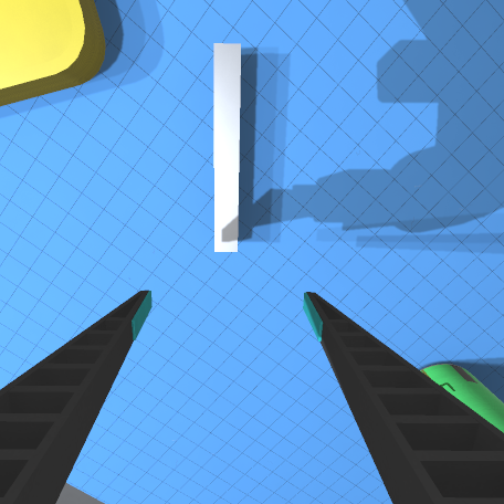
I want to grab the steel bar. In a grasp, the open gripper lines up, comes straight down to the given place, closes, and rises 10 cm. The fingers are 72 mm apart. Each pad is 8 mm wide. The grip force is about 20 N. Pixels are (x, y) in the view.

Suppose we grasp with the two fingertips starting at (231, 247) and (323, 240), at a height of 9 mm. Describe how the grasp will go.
A finger hits the steel bar on the way in.
